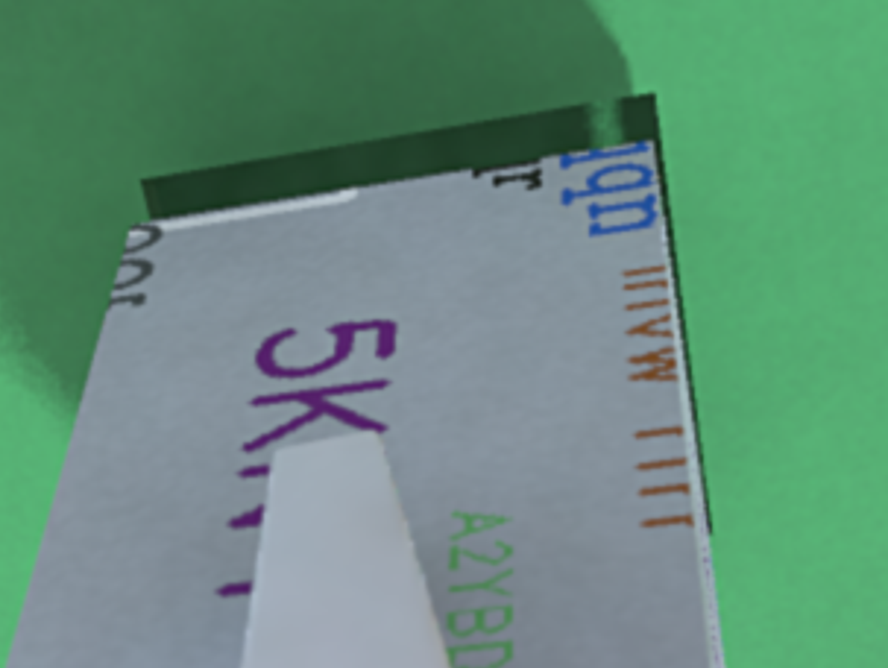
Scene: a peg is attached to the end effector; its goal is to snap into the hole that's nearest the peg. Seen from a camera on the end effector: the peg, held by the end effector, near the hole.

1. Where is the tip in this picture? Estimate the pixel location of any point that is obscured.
(431, 392)
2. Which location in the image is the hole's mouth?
(434, 361)
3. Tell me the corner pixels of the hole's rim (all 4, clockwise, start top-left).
(139, 179), (655, 91), (713, 533), (244, 593)
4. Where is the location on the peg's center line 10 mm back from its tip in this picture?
(426, 488)
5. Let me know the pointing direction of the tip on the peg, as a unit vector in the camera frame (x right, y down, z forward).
[0.14, -0.56, 0.82]
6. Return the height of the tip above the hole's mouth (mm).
3.8 mm
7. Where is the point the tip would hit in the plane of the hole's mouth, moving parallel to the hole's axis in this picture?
(432, 361)
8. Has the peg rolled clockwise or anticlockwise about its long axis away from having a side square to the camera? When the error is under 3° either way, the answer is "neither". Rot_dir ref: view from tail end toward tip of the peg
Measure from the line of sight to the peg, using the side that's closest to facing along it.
anticlockwise
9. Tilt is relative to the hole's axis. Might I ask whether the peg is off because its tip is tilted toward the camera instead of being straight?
Yes
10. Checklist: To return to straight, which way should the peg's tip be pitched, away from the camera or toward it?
The tip should be pitched 3° away from the camera.
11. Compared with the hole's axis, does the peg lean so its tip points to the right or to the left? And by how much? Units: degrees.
right, 1°
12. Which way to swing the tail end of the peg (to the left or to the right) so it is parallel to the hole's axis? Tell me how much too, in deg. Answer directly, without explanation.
right, 1°
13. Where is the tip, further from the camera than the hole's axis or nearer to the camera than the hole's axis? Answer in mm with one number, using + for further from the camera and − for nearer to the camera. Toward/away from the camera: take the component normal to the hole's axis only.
0.0
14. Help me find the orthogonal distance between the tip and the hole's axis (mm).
0.1 mm
